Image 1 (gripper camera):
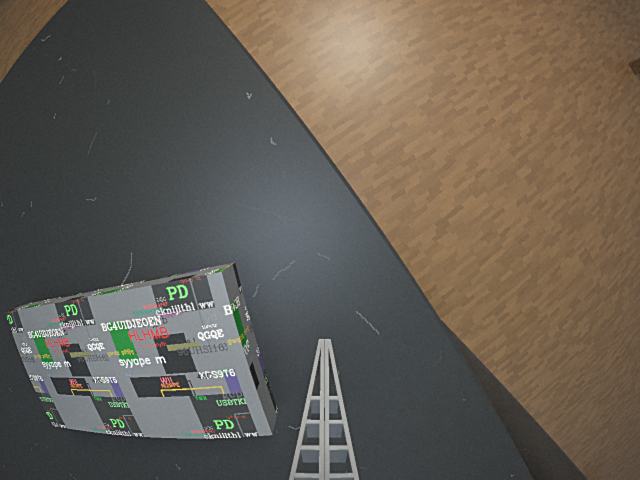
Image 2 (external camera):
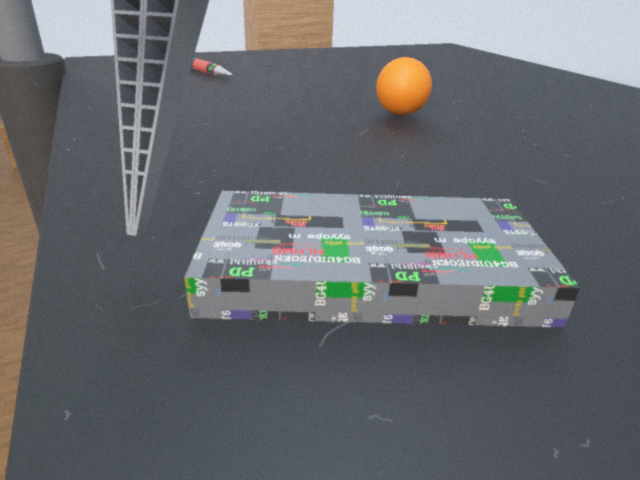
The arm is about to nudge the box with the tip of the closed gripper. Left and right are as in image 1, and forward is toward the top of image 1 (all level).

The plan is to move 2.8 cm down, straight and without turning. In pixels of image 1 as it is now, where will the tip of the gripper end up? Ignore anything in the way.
(324, 322)

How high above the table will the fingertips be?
-1.1 cm

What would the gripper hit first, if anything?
The table
